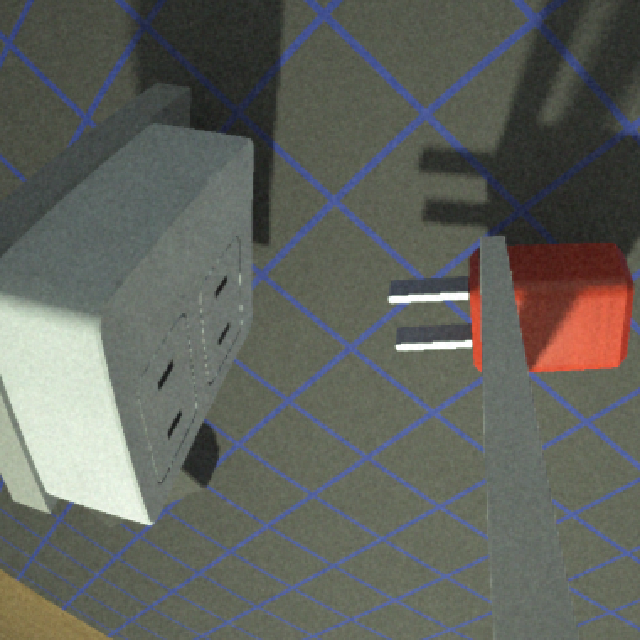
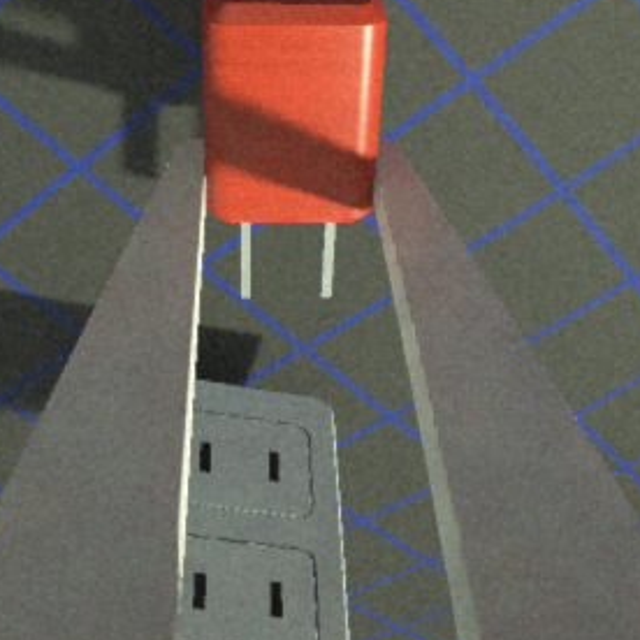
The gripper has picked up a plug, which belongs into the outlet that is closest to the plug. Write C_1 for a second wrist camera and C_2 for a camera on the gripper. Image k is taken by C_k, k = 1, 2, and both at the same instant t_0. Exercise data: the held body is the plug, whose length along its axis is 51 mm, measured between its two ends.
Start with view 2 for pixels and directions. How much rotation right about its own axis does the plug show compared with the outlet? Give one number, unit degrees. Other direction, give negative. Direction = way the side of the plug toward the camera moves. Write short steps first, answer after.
Across its tip, its midline runs from (241, 287) to (329, 287)
Matched to the outlet, that would run from (241, 287) to (329, 286)
So it's rolled about 0°
=> 0
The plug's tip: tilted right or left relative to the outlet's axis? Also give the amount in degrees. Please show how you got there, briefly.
Tip at (285, 287)
30 mm back along its center line: (289, 120)
If it were straight, that would be at (337, 137)
The difference has a component of 51.5 px left
At about 6.97 px/mm, that's 51.5 / 6.97 = 7.4 mm
Its tail end leans asin(7.4 / 30) = 14° that way, so its tip points right
=> right, 14 deg
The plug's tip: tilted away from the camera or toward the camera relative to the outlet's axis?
toward
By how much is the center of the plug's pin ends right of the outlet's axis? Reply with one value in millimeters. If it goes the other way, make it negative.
-3.2
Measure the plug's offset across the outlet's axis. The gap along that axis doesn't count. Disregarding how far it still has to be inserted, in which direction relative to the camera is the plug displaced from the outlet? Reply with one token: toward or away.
away
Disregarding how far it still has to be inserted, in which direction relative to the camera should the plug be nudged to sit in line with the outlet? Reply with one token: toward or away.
toward
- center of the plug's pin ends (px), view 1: (392, 315)
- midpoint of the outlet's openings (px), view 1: (222, 310)
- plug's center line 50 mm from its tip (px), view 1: (621, 304)
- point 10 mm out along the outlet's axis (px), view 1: (265, 319)
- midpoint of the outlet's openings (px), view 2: (239, 461)
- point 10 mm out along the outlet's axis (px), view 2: (252, 429)
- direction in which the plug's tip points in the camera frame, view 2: [0.00, 0.87, 0.48]
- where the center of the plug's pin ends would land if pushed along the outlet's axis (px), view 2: (236, 422)
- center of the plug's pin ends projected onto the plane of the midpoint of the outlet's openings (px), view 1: (237, 283)
